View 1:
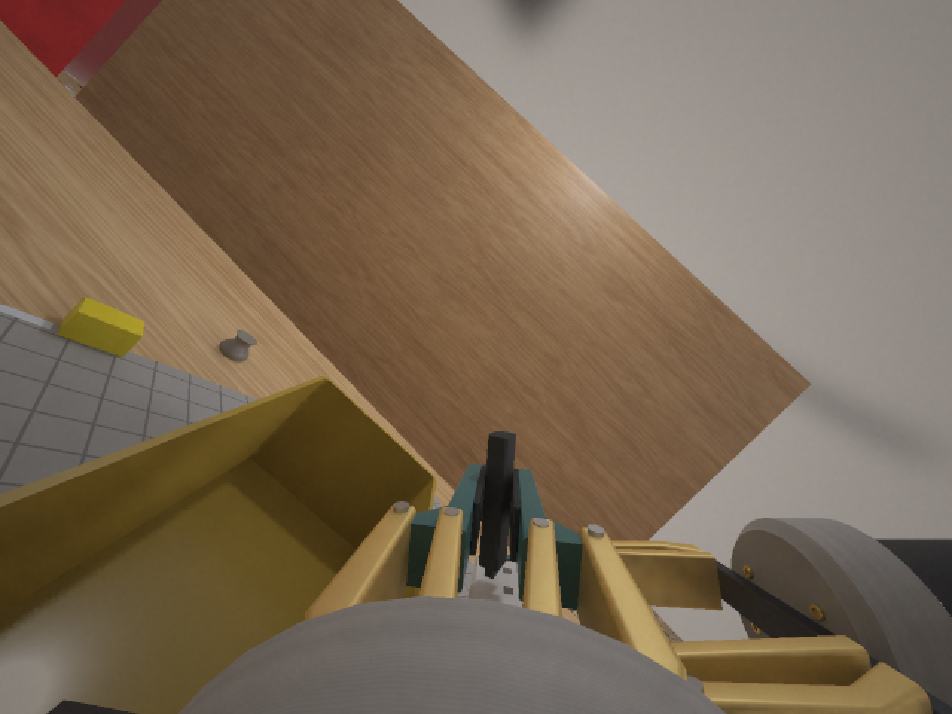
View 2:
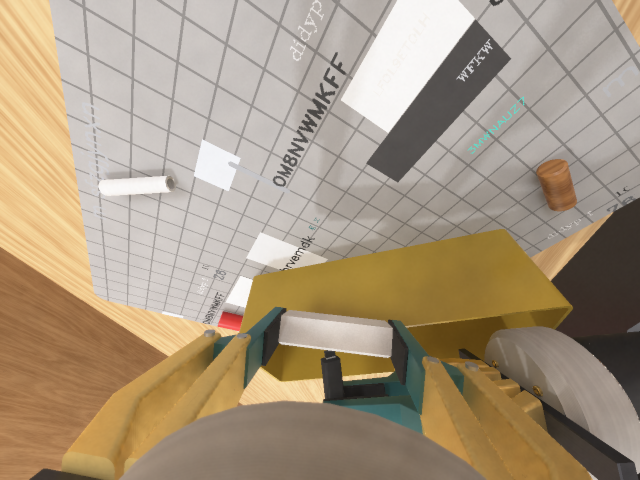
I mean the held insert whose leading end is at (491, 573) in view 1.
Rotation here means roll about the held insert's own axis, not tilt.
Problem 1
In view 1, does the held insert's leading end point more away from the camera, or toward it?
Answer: Away
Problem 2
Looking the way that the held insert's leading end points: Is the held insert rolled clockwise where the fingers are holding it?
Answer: Yes
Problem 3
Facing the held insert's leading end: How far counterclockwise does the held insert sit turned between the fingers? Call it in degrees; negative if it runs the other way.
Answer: 23
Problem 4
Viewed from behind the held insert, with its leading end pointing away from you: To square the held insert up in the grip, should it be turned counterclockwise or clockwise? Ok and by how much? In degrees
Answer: Counterclockwise, 23°
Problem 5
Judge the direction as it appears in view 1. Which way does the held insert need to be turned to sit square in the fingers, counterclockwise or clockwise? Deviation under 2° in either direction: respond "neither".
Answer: Counterclockwise
